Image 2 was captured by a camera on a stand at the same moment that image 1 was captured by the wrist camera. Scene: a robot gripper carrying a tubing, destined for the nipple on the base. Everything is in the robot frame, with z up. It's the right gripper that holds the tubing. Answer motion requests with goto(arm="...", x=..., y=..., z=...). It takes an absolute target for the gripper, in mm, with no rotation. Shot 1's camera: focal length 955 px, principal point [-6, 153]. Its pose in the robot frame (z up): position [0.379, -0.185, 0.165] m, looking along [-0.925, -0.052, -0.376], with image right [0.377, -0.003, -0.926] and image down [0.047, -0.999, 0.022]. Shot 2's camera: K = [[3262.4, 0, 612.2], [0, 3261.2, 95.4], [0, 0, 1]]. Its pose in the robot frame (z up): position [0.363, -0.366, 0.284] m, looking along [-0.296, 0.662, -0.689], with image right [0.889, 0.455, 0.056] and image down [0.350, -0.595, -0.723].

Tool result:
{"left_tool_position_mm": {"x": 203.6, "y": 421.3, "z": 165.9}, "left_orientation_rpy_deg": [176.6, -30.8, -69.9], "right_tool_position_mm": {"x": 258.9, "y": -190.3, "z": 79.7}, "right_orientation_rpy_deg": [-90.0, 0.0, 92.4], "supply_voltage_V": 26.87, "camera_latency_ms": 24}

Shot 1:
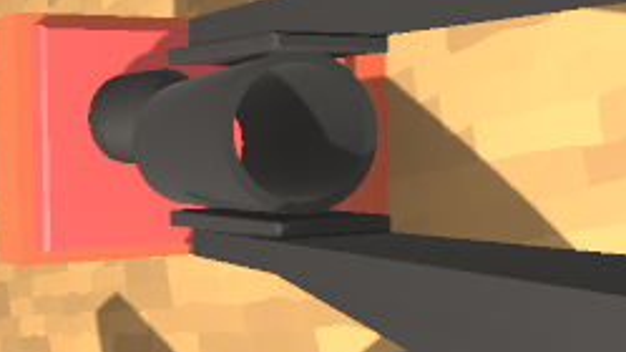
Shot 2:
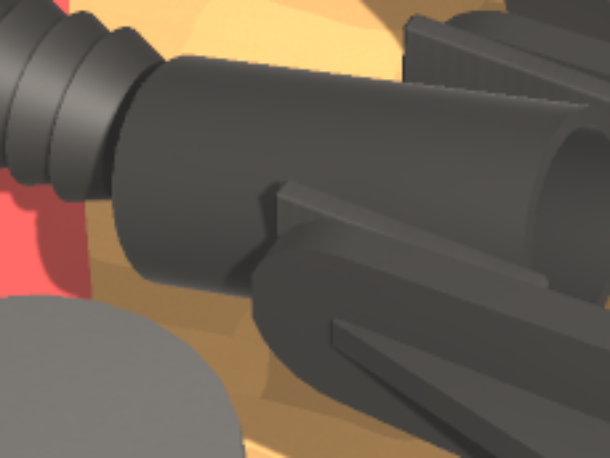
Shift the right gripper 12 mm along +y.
goto(arm="right", x=258.9, y=-178.3, z=79.7)
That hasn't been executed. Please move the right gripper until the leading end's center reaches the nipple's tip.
goto(arm="right", x=252.2, y=-185.8, z=77.5)
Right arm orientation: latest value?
[-90.0, 0.0, 92.4]
